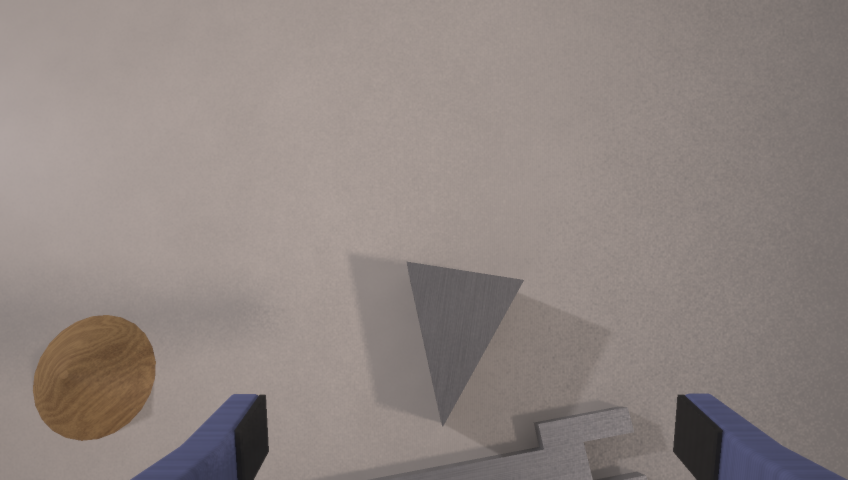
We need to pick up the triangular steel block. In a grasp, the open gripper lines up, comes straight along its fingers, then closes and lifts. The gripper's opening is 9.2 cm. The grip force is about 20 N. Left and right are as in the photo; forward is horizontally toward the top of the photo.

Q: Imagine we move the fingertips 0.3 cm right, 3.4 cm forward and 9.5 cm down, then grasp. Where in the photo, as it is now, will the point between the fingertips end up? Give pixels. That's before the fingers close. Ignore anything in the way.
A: (458, 323)

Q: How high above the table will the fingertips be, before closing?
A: 1.9 cm

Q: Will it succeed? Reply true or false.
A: true
